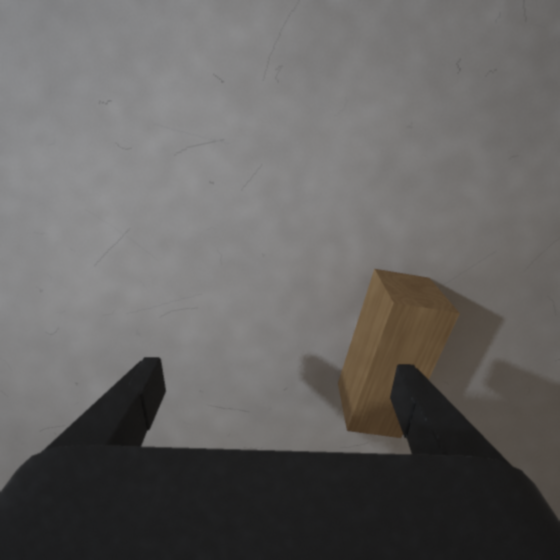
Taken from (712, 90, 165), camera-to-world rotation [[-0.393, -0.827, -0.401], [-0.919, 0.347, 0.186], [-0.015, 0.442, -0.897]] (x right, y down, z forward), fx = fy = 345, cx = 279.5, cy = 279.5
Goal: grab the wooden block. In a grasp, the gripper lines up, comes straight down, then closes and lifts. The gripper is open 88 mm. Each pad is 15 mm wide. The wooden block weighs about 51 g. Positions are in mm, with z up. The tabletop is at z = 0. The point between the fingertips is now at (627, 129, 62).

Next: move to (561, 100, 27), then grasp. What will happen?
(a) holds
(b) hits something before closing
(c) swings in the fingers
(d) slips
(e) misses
a
